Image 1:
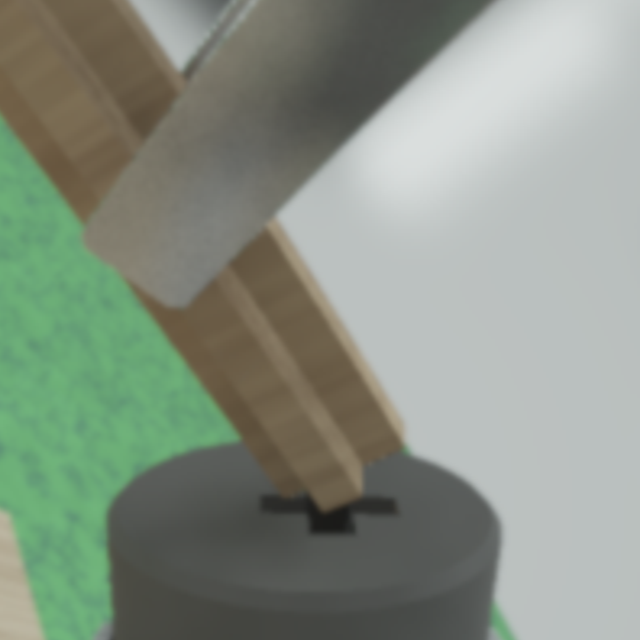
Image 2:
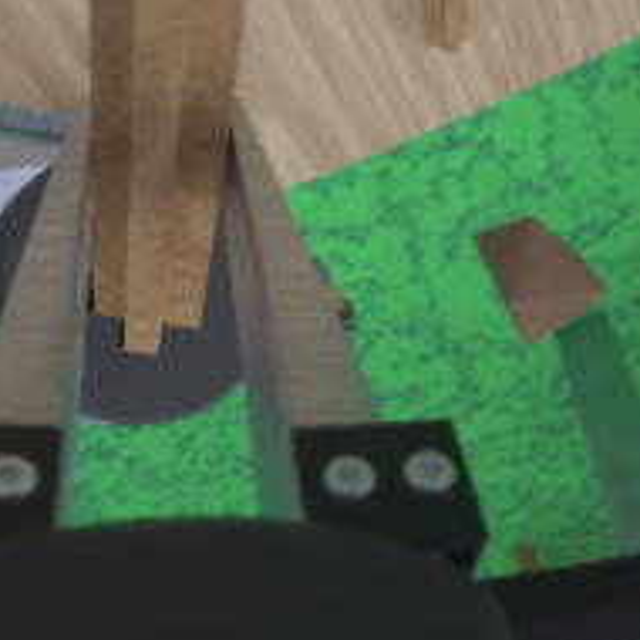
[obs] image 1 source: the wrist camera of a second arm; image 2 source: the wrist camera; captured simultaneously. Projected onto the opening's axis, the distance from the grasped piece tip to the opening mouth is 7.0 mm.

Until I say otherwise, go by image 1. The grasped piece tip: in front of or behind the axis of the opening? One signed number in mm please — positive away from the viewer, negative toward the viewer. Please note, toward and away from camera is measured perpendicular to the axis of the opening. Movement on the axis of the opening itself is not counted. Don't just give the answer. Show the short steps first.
Image 1: tip at [345, 462], opening at [329, 504]
Image 2: tip at [148, 308], opening at [139, 296]
Let g be the gap along the axis, d the offset away from image 1's camera, and s the offset to the right in image 1
s ≈ 2.3 mm
In image 1 it looks 6.7 mm out along the axis: 0.92 g + 0.4 d = 6.7
In image 2 it looks 2.3 mm out along the axis: 0.21 g + 0.98 d - 0.01 s = 2.3
Solving: g = 6.9 mm, d = 0.9 mm
Answer: 0.9
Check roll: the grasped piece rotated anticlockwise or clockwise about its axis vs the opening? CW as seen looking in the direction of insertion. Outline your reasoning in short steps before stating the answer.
Across its tip, its midline runs from [289, 486] to [404, 438]
Matched to the opening, that would run from [289, 492] to [403, 433]
So it's rolled about 8° clockwise
Answer: clockwise
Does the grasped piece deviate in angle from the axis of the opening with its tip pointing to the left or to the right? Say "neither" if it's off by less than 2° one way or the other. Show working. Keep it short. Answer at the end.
Tip at [345, 462]
50 mm back along its center line: [168, 203]
If it were straight, that would be at [356, 141]
The difference has a component of 181.3 px to the left
At about 7.14 px/mm, that's 181.3 / 7.14 = 25.4 mm
Its back end leans asin(25.4 / 50) = 31° that way, so its tip points to the right
Answer: right
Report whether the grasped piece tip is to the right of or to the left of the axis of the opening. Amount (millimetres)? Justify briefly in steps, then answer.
Tip at [345, 462], opening at [329, 504]
Gap along the axis ≈ 7.0 mm
Pushed straight in, it lands at [343, 503]
Its miss has a component of 14.2 px to the right
Scale that way ≈ 6.21 px/mm
Offset = 14.2 / 6.21 = 2.3 mm
Answer: right, 2.3 mm
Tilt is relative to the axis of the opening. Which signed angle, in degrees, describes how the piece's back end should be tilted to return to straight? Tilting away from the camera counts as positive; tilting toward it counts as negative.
+16°
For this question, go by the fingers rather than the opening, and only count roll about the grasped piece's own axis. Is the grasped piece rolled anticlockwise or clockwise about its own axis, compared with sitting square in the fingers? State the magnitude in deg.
clockwise, 8°
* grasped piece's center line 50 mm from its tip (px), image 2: [159, 158]
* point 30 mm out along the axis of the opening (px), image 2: [174, 301]
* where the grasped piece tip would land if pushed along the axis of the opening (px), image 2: [141, 307]
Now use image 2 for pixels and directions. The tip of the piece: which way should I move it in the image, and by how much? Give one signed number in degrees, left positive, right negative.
9°
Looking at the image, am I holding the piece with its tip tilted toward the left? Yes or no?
No
